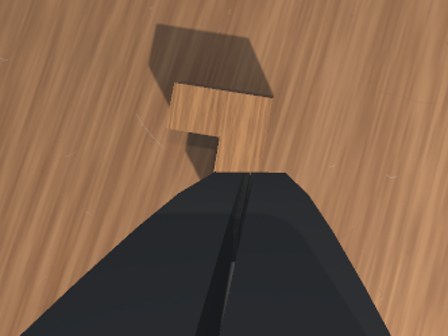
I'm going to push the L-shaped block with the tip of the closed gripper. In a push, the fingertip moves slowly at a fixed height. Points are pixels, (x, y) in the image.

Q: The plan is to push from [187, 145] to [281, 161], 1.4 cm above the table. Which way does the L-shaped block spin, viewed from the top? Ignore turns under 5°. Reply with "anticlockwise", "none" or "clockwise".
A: anticlockwise
